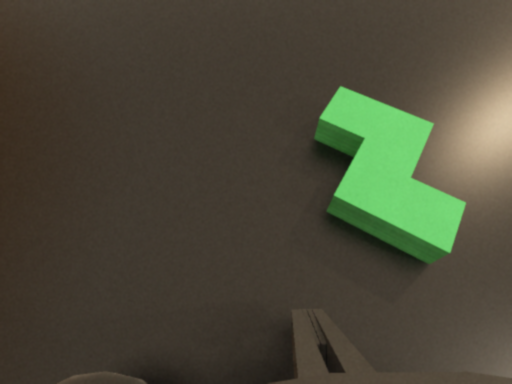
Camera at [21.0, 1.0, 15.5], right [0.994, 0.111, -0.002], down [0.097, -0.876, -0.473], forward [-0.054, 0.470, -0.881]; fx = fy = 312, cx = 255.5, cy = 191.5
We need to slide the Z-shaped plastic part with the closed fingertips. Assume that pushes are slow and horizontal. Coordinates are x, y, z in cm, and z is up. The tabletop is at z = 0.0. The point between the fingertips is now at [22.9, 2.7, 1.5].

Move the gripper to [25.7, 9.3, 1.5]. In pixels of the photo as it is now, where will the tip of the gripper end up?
[365, 188]

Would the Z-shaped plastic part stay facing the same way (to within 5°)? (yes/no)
yes
